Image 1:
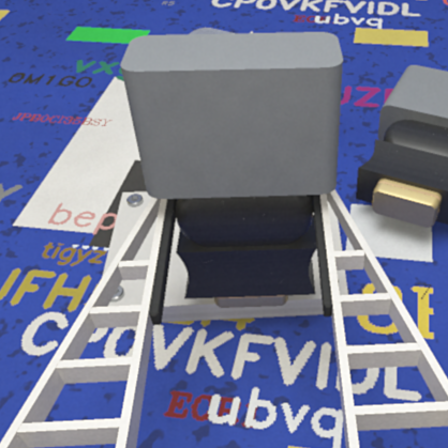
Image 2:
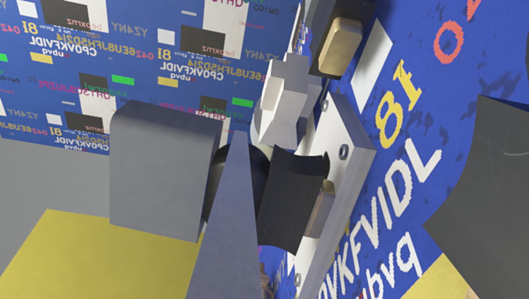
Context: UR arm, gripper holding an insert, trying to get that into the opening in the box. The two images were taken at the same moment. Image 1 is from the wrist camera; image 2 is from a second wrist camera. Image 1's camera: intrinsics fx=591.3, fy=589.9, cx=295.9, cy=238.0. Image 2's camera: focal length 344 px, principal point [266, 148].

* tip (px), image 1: [251, 294]
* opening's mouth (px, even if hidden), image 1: [250, 248]
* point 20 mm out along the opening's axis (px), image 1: [245, 204]
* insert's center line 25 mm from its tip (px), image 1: [247, 233]
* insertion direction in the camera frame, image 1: [0.02, 0.70, 0.71]
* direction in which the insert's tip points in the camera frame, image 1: [0.00, 0.76, 0.65]
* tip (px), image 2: [325, 210]
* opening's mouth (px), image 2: [320, 181]
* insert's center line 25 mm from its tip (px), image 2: [262, 196]
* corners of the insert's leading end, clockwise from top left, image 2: [333, 180], [335, 196], [318, 240], [317, 222]
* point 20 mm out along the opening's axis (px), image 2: [274, 174]
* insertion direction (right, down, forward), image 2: [0.98, 0.17, 0.10]
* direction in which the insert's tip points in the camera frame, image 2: [0.97, 0.23, 0.03]
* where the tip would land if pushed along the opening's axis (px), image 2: [327, 211]
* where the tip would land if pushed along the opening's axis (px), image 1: [251, 296]
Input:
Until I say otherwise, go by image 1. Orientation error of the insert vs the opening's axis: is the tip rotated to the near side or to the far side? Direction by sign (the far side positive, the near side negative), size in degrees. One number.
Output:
-4.5
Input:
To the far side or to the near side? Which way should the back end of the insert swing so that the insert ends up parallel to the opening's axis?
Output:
near side
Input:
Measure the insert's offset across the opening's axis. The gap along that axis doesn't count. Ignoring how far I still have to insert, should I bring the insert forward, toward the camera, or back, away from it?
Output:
I should bring it back.
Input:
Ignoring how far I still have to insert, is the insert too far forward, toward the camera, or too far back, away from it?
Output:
It's too far forward.
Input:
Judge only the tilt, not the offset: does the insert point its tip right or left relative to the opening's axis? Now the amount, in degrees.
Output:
1.5° left
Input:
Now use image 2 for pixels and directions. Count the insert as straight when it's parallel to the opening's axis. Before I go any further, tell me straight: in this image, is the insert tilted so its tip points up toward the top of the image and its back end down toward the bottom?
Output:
No
